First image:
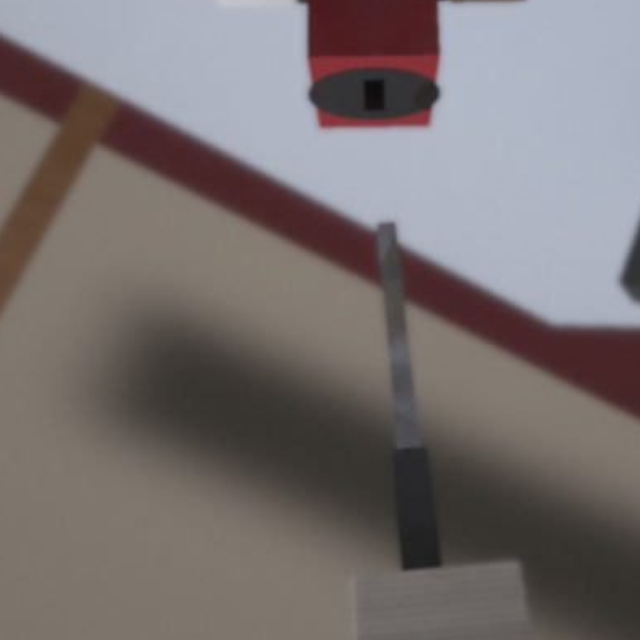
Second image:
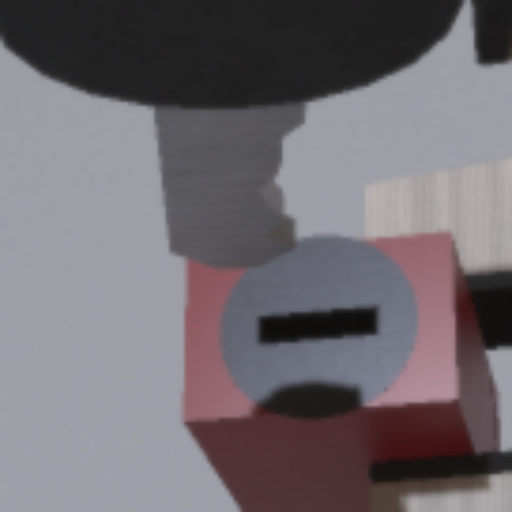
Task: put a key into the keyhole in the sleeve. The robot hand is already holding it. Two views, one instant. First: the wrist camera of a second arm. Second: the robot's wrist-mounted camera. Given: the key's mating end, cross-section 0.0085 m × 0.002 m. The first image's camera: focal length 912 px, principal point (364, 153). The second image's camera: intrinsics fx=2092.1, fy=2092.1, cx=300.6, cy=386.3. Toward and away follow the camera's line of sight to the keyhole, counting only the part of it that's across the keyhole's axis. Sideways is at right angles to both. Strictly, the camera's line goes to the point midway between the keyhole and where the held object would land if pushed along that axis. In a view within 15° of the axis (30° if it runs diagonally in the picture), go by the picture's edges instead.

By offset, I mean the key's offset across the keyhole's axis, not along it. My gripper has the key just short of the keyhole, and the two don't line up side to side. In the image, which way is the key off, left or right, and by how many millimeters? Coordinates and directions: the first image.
Right, 1.1 mm
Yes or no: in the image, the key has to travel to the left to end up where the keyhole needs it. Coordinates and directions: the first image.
Yes
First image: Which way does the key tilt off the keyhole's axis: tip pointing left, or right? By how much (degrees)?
4 degrees left
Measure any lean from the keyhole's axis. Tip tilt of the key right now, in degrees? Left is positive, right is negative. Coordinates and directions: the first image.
+4°
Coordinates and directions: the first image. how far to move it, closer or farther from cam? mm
closer, 2.7 mm
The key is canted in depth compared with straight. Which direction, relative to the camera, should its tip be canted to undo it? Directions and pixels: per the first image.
Toward the camera
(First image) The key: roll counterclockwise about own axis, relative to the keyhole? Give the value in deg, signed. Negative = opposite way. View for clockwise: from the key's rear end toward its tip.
2
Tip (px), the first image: (386, 227)
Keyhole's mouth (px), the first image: (374, 95)
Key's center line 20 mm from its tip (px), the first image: (405, 416)
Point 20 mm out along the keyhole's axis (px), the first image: (376, 277)
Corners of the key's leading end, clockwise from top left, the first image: (376, 222), (395, 221), (396, 231), (377, 233)
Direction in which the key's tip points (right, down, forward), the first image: [-0.08, -0.85, 0.52]
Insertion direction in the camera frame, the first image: [-0.01, -0.94, 0.33]
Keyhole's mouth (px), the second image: (318, 325)
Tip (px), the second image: (236, 254)
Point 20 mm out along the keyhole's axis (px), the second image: (257, 191)
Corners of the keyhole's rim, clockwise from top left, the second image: (258, 316), (378, 305), (378, 335), (258, 345)
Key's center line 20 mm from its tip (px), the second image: (231, 113)
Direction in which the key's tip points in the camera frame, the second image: [-0.01, 0.34, 0.94]
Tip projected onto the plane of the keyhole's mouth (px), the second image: (280, 343)
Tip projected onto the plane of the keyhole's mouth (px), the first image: (384, 104)
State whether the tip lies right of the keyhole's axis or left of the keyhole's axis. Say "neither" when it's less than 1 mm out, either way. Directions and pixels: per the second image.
Left
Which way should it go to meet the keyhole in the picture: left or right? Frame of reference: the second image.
Right
